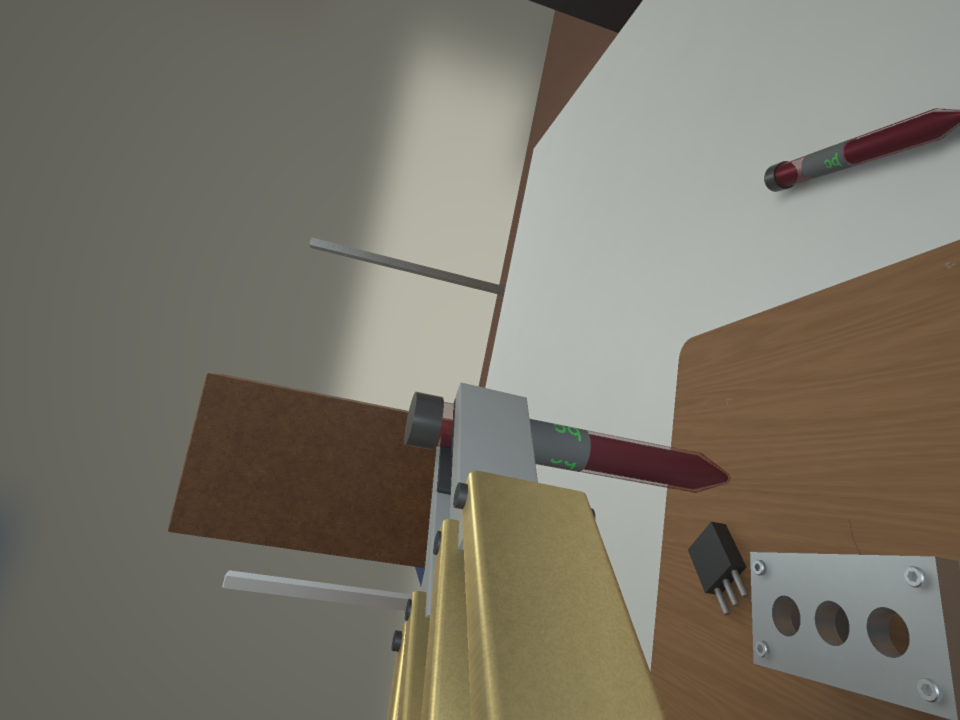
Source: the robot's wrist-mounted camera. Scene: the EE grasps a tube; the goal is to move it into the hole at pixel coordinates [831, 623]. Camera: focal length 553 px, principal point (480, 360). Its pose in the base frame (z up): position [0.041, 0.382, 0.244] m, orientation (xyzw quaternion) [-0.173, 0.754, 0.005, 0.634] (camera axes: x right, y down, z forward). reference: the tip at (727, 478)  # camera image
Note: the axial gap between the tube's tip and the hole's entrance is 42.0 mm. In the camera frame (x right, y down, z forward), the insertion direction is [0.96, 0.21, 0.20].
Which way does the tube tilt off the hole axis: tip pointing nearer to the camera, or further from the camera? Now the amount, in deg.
1° further
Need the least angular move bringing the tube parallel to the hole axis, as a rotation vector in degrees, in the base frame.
[0, 1, 0]
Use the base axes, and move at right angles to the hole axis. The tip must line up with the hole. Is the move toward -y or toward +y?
+y
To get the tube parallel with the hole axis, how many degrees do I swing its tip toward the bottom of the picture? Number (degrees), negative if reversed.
0
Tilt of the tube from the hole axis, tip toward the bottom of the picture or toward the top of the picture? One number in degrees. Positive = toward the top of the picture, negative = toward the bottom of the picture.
0
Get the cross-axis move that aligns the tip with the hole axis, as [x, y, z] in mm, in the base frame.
[-14.9, 34.7, 0.0]
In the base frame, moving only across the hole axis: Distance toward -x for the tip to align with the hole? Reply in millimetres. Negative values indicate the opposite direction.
15
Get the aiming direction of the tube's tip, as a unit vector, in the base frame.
[0.02, 0.00, -1.00]
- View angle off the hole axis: 45°
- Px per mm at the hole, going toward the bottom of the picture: 3.4
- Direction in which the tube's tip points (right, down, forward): [0.95, 0.21, 0.21]
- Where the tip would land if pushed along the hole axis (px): (840, 500)
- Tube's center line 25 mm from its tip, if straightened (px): (654, 464)
